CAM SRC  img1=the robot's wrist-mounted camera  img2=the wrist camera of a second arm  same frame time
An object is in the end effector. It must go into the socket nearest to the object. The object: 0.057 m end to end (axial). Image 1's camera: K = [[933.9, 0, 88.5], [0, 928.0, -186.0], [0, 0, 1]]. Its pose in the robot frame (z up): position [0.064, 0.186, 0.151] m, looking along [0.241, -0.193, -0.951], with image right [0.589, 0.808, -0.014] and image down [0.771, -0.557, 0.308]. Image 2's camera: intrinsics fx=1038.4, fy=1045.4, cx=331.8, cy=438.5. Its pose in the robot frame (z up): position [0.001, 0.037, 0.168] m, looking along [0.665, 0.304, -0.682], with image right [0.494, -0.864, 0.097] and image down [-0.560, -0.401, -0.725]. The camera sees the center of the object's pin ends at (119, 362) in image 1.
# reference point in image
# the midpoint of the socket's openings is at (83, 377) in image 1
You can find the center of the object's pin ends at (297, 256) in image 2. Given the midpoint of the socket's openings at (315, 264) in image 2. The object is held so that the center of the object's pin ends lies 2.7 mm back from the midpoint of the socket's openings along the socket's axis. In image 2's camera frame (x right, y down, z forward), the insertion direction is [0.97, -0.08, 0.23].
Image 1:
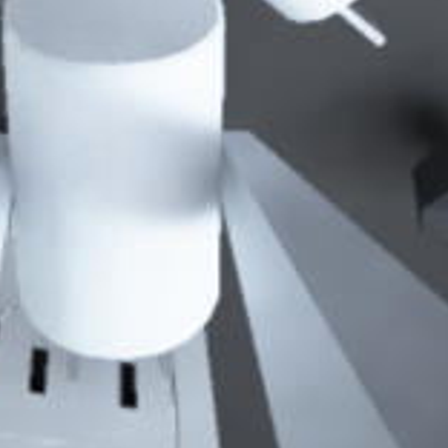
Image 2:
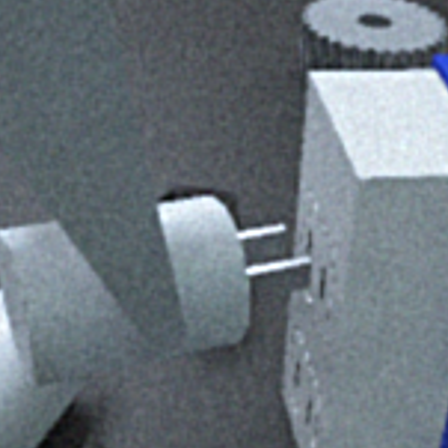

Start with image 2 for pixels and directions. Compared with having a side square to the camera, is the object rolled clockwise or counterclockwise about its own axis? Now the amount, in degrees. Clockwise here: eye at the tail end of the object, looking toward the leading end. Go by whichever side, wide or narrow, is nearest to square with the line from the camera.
Clockwise, 34 deg
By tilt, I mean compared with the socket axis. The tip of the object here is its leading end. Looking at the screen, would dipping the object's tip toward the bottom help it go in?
Yes
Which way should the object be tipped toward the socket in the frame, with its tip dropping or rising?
dropping
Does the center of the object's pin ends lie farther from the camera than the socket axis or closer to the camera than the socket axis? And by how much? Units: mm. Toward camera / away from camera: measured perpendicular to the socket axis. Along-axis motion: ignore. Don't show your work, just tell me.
Farther, 4.3 mm
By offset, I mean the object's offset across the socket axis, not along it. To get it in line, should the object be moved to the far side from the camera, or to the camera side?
To the camera side, 4.3 mm.
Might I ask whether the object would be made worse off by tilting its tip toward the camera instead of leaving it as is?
No
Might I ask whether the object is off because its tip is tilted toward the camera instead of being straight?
No
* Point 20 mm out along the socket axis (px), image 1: (112, 265)
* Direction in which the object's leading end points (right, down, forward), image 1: [0.02, 0.95, 0.30]
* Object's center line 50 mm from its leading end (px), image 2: (50, 303)
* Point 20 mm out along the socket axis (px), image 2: (215, 269)
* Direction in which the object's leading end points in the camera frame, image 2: [0.90, -0.24, 0.37]
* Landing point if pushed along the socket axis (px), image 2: (310, 255)
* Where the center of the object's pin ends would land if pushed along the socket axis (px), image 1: (115, 376)
